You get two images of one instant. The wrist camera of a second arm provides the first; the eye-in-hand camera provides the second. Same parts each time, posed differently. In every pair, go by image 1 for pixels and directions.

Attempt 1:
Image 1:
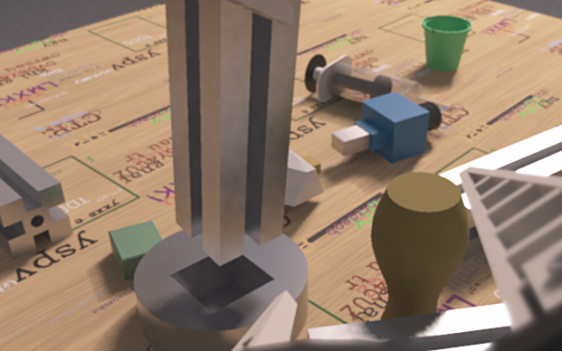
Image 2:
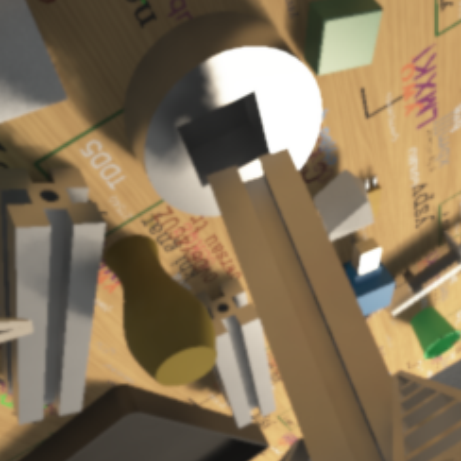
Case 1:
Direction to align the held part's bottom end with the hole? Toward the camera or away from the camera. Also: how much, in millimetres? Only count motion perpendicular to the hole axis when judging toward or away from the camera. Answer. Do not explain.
3.1 mm toward

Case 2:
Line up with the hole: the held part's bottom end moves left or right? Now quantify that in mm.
4.5 mm left

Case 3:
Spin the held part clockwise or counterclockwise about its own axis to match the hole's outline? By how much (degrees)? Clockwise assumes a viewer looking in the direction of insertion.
0.5° counterclockwise

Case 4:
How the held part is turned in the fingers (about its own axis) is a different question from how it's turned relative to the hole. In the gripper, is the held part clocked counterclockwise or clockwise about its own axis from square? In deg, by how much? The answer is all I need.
18.9° clockwise
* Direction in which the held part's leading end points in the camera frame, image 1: [-0.11, 0.75, 0.66]
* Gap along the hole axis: 21.9 mm

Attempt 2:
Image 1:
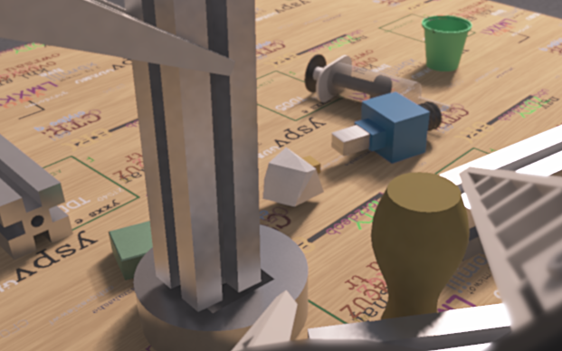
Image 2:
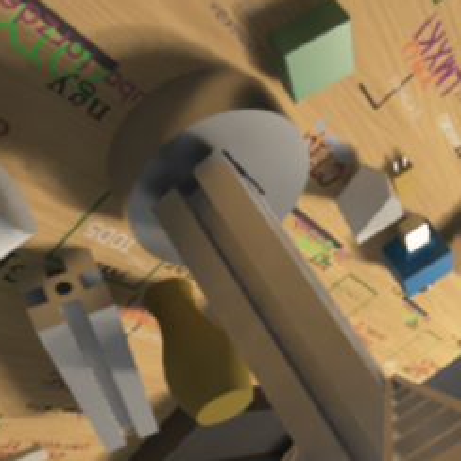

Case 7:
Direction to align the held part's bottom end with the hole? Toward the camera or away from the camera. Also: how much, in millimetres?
4.0 mm away

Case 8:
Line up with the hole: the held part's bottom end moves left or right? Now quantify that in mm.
5.6 mm right

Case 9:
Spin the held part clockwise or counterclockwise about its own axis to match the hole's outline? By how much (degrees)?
0.3° clockwise

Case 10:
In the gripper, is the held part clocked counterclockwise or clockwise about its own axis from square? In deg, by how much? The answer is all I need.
0.3° counterclockwise
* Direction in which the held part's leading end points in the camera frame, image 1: [-0.04, 0.85, 0.52]
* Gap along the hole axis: 3.3 mm
